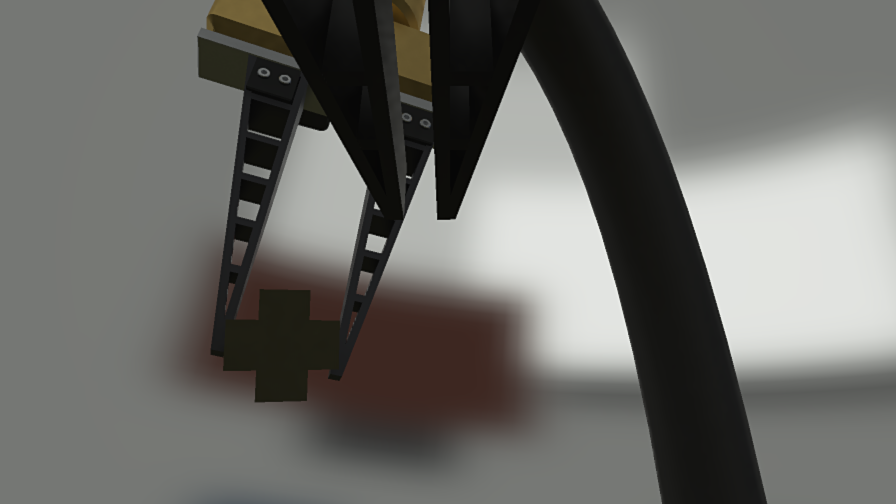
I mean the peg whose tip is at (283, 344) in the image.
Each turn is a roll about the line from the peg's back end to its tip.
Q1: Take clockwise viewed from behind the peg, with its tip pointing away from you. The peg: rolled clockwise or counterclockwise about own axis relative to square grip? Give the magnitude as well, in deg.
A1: 12.4° clockwise
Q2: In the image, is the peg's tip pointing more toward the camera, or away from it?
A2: Toward
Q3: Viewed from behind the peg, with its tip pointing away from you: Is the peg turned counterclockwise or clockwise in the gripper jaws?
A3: Clockwise
